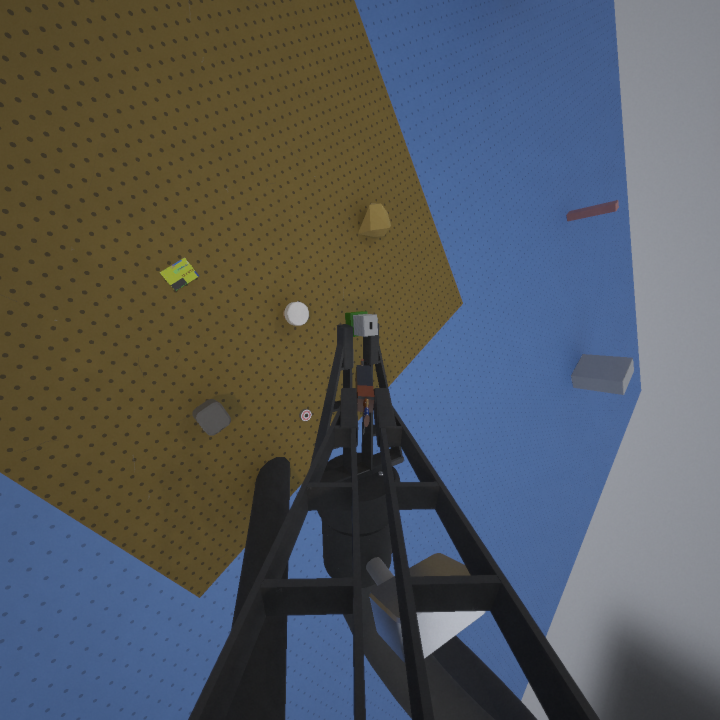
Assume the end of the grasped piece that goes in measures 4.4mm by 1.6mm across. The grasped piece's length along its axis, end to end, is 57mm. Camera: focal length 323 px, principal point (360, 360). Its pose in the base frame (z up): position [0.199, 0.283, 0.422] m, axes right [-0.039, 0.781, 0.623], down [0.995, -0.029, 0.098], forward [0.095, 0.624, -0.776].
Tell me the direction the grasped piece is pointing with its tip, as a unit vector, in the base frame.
[-0.37, 0.54, -0.75]
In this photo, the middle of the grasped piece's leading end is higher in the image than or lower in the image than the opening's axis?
lower
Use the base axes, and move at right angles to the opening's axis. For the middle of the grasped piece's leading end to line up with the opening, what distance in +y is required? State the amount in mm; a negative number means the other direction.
15.6
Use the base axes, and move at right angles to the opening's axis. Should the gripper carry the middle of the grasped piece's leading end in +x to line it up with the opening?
no
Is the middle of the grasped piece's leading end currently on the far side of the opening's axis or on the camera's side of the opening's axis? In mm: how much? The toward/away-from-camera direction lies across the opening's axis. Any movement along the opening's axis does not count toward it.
camera's side, 12.2 mm
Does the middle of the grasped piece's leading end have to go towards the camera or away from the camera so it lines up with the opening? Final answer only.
away
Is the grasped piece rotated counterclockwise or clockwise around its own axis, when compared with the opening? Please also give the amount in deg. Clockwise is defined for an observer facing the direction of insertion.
Can't tell exactly from this view: probably between 30° clockwise and 13° counterclockwise. I'd look again from closer, or from another side.
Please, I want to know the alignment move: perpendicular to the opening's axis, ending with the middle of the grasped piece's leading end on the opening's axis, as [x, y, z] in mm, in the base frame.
[-21.4, 15.6, 3.3]
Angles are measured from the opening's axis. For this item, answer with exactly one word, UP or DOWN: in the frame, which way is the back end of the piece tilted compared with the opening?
DOWN
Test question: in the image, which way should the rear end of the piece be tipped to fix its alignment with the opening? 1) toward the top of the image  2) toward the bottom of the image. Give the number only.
1
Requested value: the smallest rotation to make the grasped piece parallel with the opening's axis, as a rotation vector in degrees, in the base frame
[-26, -20, -1]
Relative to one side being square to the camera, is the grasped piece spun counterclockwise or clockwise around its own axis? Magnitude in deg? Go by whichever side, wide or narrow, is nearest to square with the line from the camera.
Can't tell exactly from this view: probably between 31° clockwise and 12° counterclockwise. I'd look again from closer, or from another side.
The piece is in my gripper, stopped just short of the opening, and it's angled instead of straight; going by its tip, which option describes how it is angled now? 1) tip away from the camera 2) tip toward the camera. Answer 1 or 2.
1
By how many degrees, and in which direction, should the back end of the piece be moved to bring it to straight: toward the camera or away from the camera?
24°, away from the camera
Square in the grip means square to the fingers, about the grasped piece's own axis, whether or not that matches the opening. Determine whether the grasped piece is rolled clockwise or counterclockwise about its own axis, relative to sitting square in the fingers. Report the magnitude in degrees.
Unclear from this view: somewhere between 29° clockwise and 14° counterclockwise. A closer look or another angle would help.
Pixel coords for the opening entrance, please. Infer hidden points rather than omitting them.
(371, 325)
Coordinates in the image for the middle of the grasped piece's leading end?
(361, 361)
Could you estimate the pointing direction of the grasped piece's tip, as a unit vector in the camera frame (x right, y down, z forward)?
[-0.03, -0.46, 0.89]
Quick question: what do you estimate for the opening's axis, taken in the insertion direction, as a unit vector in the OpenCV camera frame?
[-0.51, -0.16, 0.85]
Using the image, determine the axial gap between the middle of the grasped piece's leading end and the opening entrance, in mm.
17.4 mm
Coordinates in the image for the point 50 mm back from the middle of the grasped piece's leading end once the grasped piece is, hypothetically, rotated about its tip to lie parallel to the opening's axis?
(415, 378)
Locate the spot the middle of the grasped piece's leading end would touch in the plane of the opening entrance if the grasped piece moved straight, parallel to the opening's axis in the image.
(348, 357)
